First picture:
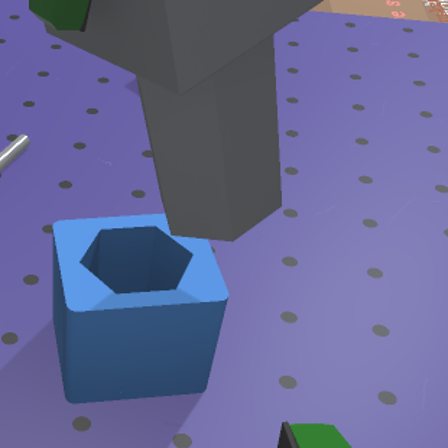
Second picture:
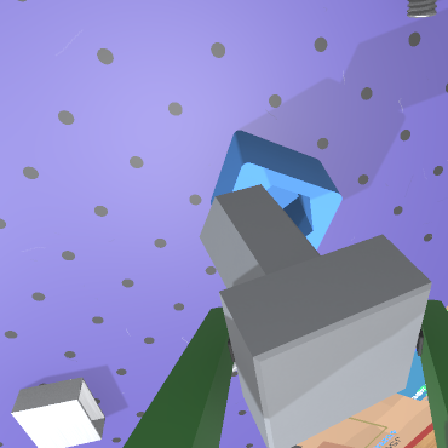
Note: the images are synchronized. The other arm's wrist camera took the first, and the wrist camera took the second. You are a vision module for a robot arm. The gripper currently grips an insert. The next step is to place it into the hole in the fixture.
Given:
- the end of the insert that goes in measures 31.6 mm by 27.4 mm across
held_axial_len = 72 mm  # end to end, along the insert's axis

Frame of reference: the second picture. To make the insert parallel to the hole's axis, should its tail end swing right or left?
left
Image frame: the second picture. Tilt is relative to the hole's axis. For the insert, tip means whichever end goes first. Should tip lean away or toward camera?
away
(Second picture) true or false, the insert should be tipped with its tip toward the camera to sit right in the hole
false
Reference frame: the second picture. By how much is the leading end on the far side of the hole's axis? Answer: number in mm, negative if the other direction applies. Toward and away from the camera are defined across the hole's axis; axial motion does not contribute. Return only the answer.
-14.2
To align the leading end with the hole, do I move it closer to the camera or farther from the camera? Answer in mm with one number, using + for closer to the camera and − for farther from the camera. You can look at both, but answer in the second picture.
-14.2
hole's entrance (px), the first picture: (136, 258)
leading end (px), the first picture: (219, 203)
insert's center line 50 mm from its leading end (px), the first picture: (193, 8)
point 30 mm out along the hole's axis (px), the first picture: (146, 161)
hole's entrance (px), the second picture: (278, 220)
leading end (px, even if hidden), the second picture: (242, 222)
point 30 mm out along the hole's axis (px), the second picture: (291, 261)
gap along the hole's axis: 19.8 mm
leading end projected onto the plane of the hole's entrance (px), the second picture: (238, 197)
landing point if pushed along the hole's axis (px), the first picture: (207, 264)
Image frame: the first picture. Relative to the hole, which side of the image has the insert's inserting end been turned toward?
Right
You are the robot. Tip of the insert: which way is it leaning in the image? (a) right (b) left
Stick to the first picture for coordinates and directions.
a
